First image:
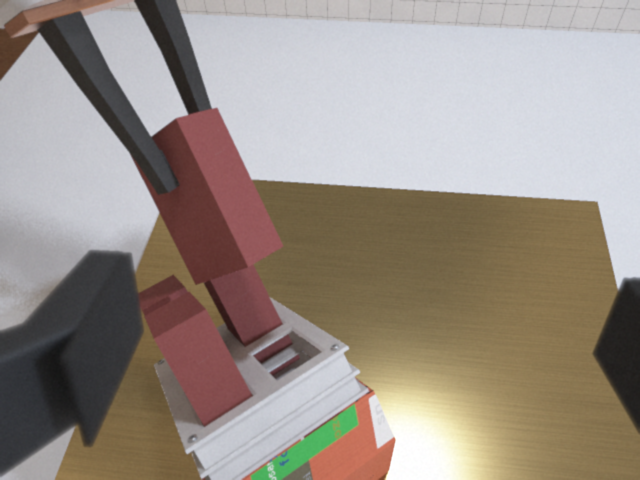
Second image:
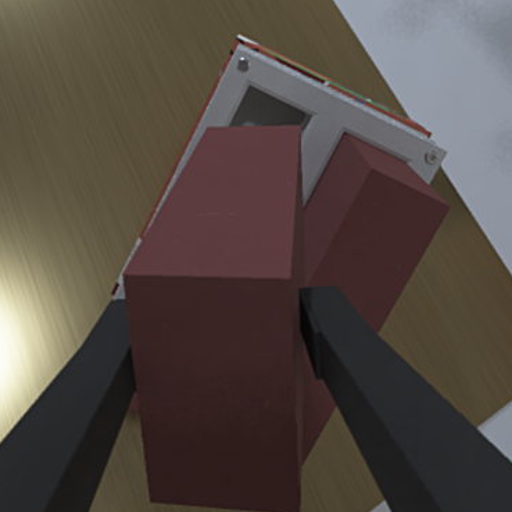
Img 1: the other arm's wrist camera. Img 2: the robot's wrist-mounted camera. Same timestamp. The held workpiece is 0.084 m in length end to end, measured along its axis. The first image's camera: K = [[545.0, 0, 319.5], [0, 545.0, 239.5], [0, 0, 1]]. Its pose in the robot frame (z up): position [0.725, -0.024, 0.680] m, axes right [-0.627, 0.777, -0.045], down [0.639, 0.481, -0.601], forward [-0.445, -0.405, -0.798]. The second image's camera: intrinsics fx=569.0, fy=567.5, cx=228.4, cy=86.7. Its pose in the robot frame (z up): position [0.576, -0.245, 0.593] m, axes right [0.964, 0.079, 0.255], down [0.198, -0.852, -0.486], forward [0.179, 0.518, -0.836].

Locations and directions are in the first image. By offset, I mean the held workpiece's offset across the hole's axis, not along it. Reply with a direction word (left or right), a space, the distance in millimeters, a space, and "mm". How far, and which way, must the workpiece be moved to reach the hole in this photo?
right 1 mm
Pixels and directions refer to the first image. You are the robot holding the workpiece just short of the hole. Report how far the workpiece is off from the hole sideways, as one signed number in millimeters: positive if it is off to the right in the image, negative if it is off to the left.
-1 mm
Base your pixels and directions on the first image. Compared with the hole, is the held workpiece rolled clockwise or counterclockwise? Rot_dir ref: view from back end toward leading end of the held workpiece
Counterclockwise
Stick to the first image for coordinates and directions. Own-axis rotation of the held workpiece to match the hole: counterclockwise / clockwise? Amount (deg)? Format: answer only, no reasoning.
Clockwise, 29°
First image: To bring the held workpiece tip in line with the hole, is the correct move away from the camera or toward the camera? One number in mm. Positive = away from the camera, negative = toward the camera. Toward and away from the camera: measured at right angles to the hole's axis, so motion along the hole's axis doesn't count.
0
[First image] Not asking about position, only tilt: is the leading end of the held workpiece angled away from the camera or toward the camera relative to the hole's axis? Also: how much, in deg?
Toward, 9°
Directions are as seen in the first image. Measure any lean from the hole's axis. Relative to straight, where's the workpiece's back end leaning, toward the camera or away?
It's leaning away from the camera.
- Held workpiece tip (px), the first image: (238, 266)
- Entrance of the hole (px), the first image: (284, 351)
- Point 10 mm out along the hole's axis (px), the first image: (277, 338)
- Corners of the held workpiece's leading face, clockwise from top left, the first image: (195, 285), (230, 265), (283, 246), (248, 267)
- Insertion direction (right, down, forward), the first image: [0.40, 0.88, 0.26]
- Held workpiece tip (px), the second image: (257, 199)
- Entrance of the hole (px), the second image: (254, 153)
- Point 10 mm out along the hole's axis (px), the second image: (254, 159)
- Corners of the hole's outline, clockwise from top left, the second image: (249, 84), (313, 116), (259, 219), (196, 189)
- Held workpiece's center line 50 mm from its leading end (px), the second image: (238, 289)
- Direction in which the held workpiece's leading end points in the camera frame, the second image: [0.14, -0.24, 0.96]
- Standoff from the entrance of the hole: 60 mm
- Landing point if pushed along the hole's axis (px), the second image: (256, 154)
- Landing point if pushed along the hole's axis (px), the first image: (282, 352)
